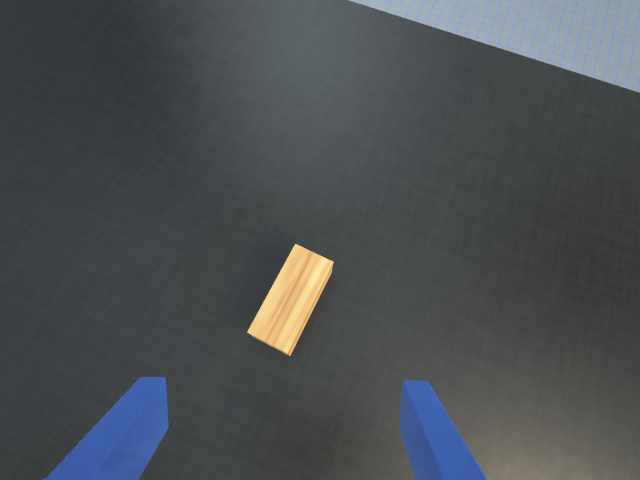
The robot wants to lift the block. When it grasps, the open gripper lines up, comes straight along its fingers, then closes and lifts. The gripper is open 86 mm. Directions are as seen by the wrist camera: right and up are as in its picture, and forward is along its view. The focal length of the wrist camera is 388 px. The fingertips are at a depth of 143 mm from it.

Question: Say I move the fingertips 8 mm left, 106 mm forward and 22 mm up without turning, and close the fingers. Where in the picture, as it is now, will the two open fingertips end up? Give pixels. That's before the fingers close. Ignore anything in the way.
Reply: (220, 298) and (354, 300)

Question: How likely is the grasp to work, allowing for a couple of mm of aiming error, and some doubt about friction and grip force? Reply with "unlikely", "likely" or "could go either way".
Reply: unlikely

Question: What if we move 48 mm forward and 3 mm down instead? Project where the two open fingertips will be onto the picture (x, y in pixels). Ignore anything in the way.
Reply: (205, 367) and (380, 369)
